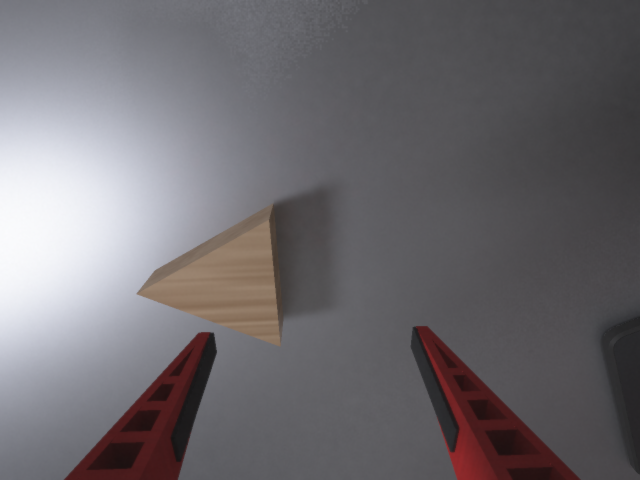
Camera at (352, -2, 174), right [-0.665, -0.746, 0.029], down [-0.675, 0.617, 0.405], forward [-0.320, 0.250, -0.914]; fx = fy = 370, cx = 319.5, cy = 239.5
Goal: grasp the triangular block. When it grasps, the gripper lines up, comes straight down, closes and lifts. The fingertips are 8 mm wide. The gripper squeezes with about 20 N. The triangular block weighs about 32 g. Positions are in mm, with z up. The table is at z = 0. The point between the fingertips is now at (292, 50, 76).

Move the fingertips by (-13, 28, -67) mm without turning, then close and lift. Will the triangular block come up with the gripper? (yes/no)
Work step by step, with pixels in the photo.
Open fingertips: (226, 301) and (349, 298)
Their height above the table: 10 mm
Way in: a finger hits the triangular block at (220, 323).
Answer: no
